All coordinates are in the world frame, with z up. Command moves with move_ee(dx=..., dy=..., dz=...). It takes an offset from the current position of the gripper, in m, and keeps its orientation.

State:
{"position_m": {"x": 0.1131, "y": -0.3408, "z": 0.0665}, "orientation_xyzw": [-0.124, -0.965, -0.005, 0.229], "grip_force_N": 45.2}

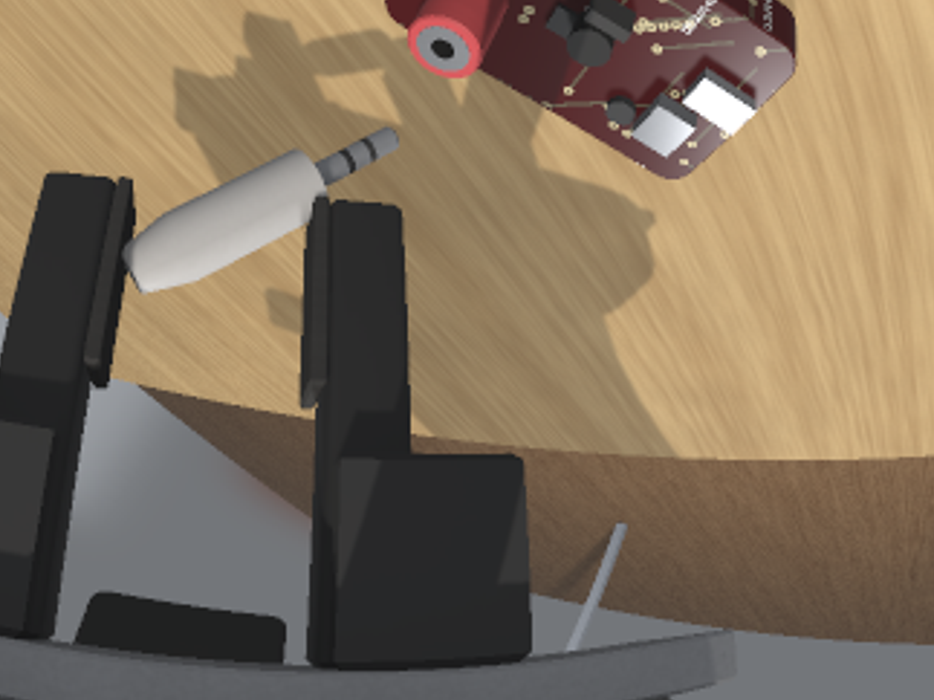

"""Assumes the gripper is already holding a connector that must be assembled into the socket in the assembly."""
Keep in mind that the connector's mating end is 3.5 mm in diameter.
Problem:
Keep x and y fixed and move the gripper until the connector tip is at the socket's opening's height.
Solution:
move_ee(dx=0.0000, dy=0.0000, dz=-0.0195)
